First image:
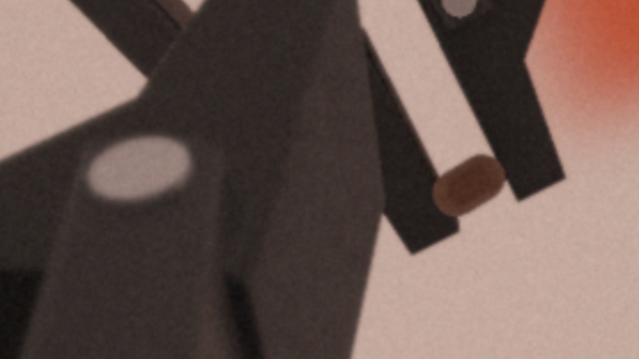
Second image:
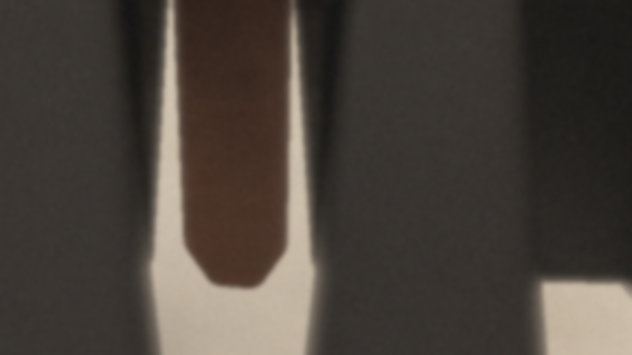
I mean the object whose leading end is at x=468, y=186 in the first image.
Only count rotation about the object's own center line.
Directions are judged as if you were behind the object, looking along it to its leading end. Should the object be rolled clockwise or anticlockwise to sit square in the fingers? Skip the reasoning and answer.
Anticlockwise
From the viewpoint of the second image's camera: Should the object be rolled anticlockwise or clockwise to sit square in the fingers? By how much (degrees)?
5° anticlockwise
